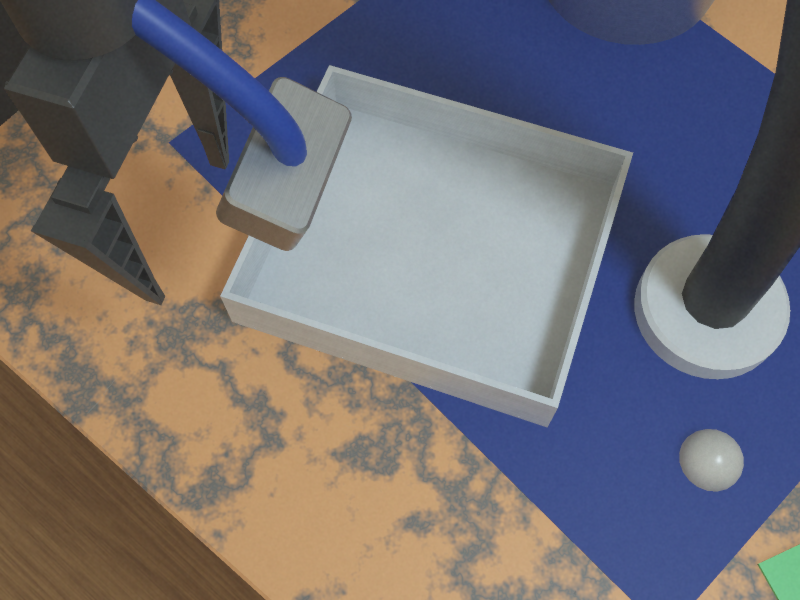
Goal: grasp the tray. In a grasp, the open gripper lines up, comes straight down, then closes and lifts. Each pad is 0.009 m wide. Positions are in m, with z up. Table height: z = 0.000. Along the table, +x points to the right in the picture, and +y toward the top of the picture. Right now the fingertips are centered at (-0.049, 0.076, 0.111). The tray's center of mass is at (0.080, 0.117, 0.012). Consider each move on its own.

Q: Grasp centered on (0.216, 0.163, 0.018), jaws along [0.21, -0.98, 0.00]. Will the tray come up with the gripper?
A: No.

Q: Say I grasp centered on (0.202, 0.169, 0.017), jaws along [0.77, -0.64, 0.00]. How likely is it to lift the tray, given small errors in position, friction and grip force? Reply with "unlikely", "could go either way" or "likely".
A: unlikely

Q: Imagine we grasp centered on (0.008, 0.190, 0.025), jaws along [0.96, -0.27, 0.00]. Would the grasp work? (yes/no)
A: yes

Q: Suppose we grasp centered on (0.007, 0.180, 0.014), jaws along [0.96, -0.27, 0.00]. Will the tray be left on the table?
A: No
